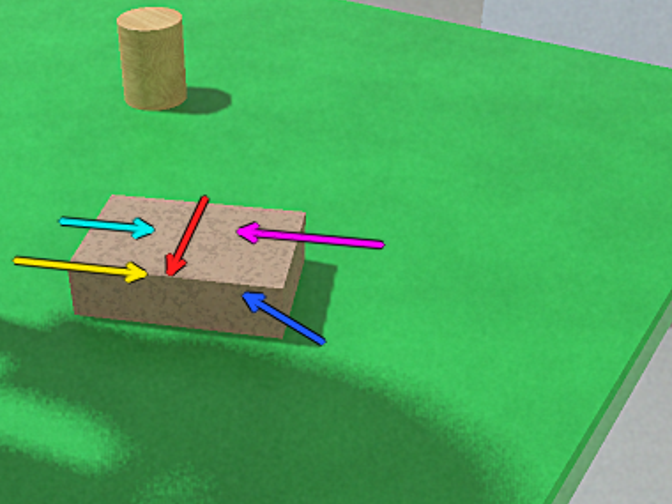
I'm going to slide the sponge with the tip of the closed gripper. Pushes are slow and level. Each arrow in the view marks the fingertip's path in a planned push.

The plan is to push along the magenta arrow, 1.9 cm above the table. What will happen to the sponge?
It slides, and turns counterclockwise by about 10° (seen from above).
